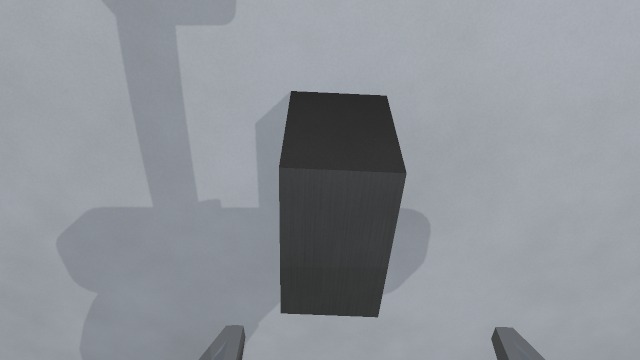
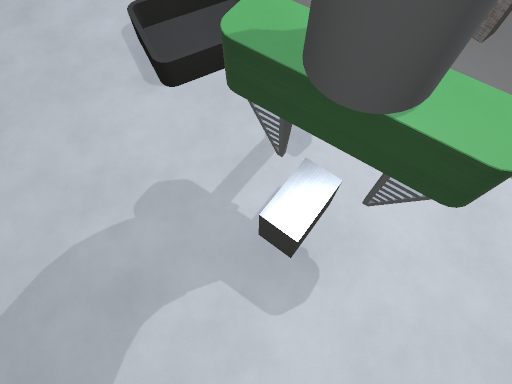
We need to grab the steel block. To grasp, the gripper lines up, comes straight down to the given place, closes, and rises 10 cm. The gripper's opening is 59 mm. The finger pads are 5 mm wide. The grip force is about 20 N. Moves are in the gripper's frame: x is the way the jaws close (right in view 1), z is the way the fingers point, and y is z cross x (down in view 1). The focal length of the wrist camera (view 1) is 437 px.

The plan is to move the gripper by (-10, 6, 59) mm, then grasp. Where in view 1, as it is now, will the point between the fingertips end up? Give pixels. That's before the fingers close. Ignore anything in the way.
(325, 199)

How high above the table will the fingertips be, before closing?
20 mm

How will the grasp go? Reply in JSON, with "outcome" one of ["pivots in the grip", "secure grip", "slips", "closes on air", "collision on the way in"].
{"outcome": "secure grip"}

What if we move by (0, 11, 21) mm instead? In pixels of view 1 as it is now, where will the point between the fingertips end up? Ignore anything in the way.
(360, 293)

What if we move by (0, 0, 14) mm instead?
(364, 285)

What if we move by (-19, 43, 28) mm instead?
(300, 336)
